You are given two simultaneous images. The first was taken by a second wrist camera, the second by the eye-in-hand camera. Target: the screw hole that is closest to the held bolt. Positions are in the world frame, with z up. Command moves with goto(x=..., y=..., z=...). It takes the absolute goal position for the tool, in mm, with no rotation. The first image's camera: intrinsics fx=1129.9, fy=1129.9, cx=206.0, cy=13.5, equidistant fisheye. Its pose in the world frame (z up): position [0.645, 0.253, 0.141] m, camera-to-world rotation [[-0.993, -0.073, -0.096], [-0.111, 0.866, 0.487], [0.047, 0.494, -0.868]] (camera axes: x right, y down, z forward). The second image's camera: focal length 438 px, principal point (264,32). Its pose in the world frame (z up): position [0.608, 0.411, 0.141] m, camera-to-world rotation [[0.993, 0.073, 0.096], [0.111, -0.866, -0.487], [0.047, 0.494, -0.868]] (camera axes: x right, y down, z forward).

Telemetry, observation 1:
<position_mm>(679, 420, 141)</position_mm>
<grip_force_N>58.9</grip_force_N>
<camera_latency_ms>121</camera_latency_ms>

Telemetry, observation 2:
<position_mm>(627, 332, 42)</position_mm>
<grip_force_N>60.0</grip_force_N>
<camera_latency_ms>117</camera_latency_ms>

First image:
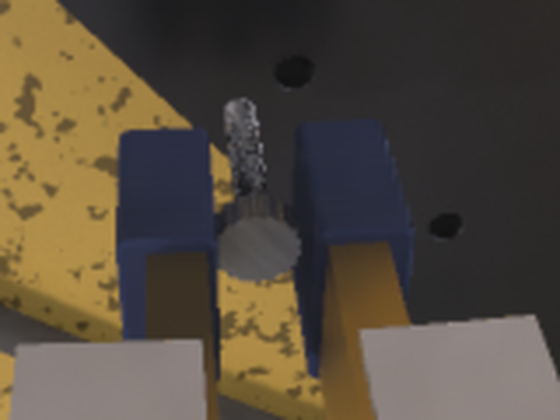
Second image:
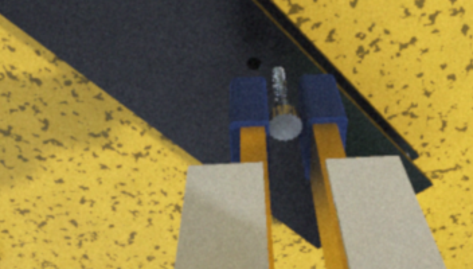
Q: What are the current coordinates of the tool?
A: (627, 332, 42)

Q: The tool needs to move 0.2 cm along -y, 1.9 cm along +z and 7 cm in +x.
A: goto(x=697, y=330, z=61)

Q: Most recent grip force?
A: 60.0 N
